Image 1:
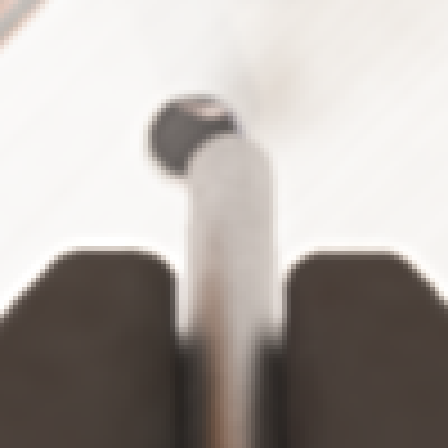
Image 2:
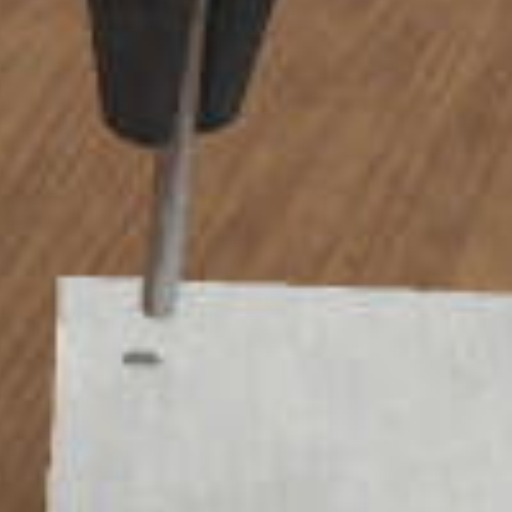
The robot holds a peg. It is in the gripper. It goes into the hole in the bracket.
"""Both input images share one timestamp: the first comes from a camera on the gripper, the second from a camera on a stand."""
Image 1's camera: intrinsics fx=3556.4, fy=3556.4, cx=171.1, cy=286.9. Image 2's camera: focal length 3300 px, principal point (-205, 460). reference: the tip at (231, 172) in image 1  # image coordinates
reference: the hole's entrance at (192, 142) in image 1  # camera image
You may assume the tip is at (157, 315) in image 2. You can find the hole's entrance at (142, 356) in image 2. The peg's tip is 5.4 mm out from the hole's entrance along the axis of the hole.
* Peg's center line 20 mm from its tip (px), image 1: (231, 299)
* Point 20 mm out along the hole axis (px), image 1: (167, 263)
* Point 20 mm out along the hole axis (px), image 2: (150, 222)
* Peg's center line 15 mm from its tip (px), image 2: (167, 213)
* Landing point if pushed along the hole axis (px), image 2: (155, 351)
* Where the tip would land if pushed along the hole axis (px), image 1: (237, 142)
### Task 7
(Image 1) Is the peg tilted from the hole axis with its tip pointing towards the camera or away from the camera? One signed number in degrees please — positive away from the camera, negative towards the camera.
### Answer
1
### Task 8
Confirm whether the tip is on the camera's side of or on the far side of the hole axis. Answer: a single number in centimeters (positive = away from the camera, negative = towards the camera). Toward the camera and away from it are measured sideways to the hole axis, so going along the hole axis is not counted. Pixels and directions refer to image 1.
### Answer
-0.05
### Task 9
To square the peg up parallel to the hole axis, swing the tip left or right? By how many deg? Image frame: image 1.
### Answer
3 degrees right
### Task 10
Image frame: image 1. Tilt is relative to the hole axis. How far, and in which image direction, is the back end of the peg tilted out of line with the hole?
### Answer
3° to the right
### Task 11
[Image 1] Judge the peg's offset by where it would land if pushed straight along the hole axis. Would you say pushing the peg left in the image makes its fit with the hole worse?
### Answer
No
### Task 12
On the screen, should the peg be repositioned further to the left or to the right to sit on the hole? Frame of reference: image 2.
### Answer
It should be repositioned further to the left.
